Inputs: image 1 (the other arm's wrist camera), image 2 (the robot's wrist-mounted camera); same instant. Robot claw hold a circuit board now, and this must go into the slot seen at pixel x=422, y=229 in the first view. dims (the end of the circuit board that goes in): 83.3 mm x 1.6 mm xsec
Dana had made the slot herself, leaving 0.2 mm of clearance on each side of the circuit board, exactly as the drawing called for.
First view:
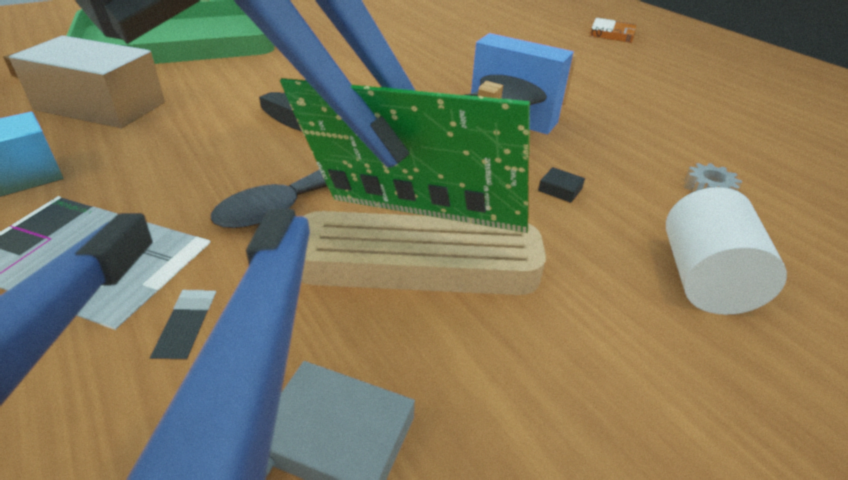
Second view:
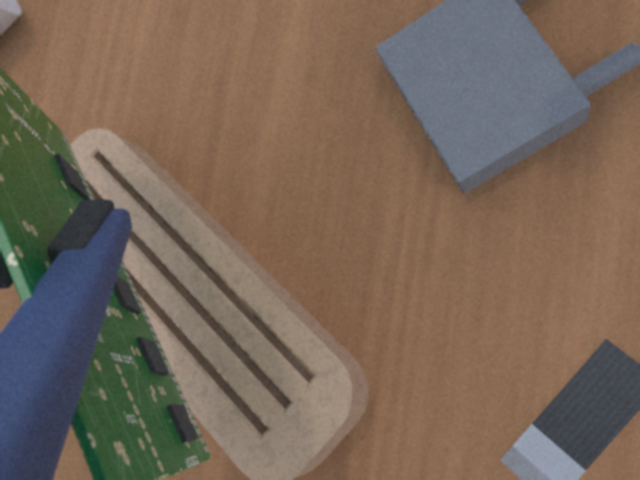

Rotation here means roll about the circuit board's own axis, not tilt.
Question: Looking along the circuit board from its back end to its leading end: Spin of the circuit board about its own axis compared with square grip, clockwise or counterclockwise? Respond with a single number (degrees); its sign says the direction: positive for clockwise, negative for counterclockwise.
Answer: -26
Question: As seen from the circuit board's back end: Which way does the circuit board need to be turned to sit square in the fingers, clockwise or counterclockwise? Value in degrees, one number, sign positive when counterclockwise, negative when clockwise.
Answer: -26
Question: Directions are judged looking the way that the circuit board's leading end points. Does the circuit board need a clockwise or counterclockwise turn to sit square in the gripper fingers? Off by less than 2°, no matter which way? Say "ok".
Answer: clockwise
